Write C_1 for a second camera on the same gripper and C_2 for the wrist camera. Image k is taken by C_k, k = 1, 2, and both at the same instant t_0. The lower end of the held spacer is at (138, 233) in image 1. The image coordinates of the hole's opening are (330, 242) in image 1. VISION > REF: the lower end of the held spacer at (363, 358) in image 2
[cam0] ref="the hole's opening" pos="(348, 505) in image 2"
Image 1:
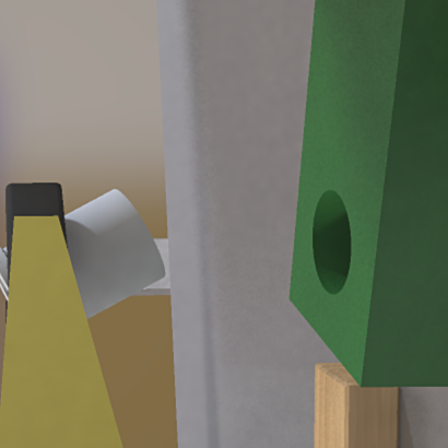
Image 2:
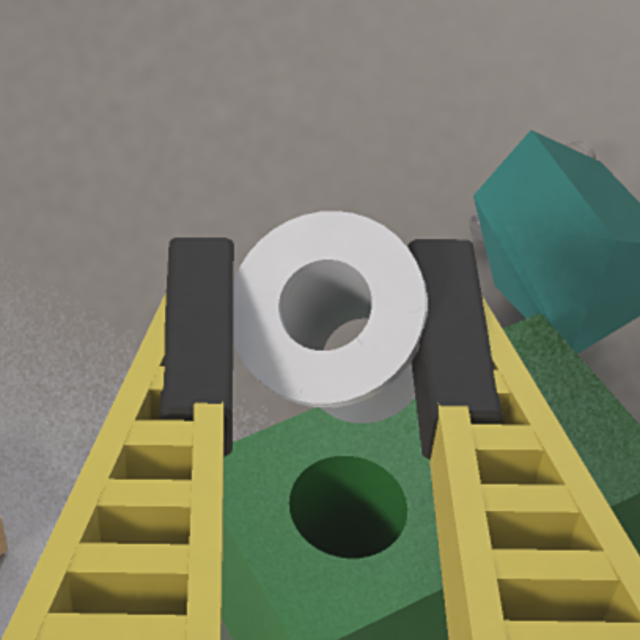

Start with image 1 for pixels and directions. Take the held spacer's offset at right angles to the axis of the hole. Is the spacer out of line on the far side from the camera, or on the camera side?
On the far side from the camera, 2 mm.

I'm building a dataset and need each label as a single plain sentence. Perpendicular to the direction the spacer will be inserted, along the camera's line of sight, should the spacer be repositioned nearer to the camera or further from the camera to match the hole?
It should be repositioned nearer to the camera.

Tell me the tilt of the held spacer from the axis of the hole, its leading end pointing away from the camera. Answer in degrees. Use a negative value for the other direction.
+4

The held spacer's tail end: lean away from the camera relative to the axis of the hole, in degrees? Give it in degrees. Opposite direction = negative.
-4

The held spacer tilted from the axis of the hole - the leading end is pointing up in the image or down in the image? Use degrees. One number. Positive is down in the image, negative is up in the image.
-27

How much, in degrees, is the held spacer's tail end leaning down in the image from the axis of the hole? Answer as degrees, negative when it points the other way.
+27

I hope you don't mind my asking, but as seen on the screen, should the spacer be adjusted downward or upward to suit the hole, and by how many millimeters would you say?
Downward, 2 mm

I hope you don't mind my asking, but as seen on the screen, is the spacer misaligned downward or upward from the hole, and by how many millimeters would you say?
Upward, 2 mm

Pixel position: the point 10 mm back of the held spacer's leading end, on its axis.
(81, 263)

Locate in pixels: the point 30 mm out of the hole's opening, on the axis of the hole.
(132, 244)

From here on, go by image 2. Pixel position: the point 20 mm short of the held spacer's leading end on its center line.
(329, 311)

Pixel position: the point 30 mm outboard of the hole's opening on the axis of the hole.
(364, 368)

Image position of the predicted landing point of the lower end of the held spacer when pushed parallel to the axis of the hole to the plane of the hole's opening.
(347, 491)

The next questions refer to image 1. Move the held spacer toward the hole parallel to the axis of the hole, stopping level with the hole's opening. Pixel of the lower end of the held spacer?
(326, 231)
